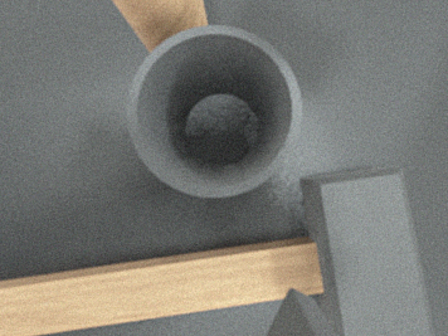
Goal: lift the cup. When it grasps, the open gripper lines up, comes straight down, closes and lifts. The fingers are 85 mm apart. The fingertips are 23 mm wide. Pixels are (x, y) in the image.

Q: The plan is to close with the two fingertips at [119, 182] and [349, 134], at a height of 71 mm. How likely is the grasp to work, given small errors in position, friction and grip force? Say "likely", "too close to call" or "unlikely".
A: too close to call
